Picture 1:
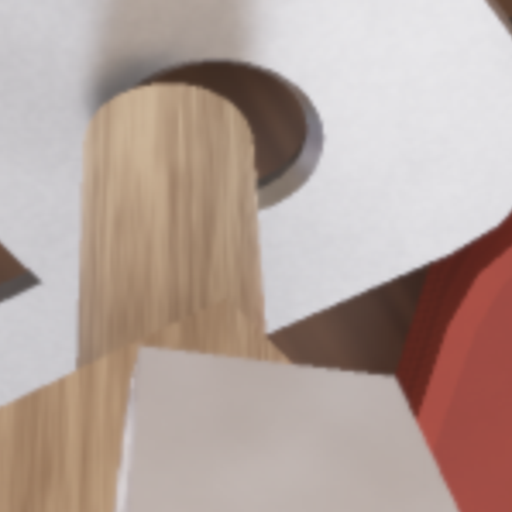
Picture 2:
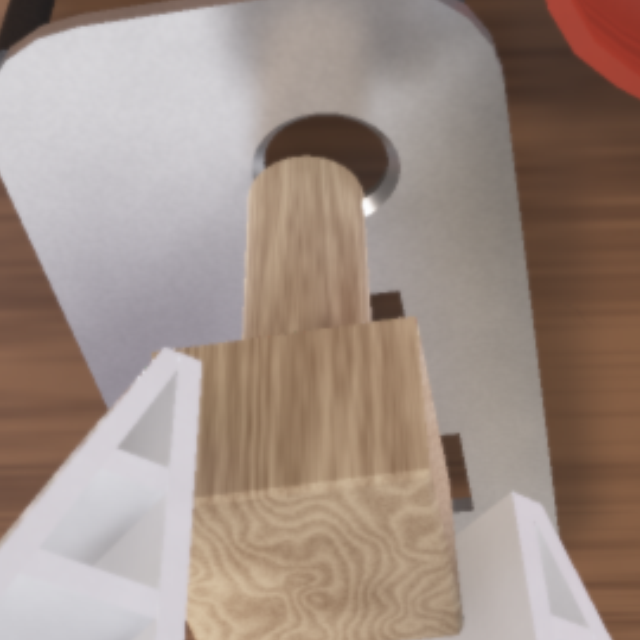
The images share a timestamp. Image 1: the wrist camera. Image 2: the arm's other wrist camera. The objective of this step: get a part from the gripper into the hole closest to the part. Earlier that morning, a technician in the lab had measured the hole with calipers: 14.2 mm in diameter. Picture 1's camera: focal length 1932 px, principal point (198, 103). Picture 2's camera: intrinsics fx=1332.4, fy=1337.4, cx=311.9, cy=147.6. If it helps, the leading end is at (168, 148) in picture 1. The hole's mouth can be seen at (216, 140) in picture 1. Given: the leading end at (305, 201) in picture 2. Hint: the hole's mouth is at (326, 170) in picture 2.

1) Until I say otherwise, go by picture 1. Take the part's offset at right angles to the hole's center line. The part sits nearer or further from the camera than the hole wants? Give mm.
Nearer, 0.8 mm.
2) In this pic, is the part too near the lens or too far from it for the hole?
Too near
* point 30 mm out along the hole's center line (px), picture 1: (213, 444)
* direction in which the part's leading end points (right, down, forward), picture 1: [-0.03, -0.66, 0.75]
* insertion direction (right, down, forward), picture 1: [0.01, -0.66, 0.75]
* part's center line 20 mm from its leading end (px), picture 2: (307, 331)
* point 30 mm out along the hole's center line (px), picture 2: (325, 379)
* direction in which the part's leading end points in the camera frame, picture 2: [-0.01, -0.63, 0.78]
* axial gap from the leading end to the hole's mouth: 1.8 mm
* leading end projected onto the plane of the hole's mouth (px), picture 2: (306, 190)
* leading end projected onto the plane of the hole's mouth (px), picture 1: (168, 132)
